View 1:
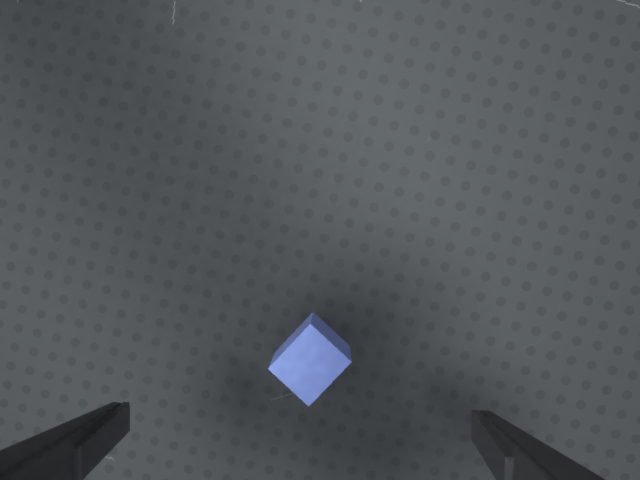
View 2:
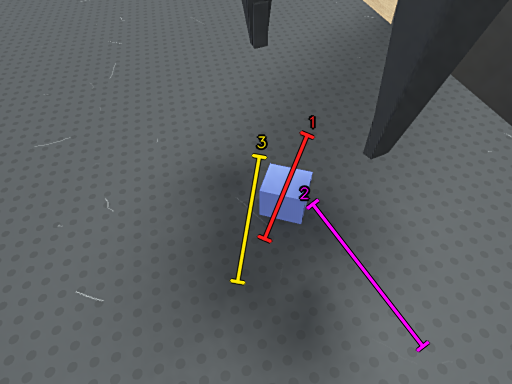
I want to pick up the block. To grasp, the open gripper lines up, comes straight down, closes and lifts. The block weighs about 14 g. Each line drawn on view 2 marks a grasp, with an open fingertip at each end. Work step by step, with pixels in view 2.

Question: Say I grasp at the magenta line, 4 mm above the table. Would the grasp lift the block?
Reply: Open fingertips: [312, 204] and [422, 346]
Way in: a finger hits the block at [309, 184].
Answer: No.
